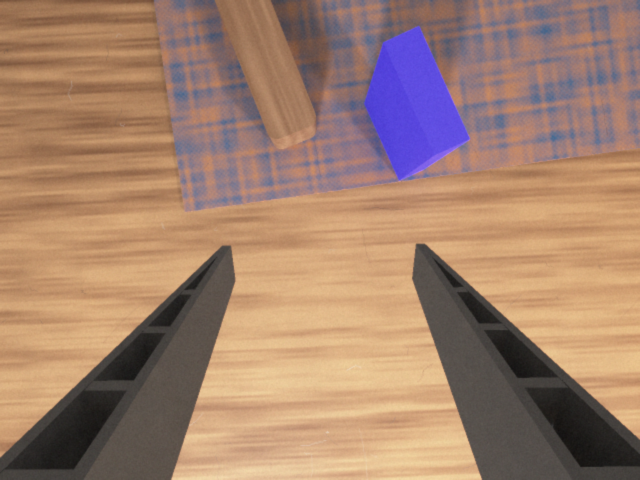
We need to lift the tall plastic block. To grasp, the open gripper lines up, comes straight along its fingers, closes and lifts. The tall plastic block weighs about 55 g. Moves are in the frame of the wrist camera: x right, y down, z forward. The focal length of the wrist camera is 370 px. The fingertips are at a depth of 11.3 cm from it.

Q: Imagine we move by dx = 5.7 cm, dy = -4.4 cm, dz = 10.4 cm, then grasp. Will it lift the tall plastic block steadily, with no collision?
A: No.

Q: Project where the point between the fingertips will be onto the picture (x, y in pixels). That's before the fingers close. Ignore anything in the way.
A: (418, 175)

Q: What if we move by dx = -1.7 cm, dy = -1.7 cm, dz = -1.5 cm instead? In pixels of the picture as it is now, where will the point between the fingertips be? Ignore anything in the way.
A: (261, 200)

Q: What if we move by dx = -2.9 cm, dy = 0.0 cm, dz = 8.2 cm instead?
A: (266, 253)

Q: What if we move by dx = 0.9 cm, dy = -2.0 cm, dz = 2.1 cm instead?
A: (348, 204)

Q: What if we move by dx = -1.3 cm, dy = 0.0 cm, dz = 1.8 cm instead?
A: (284, 259)
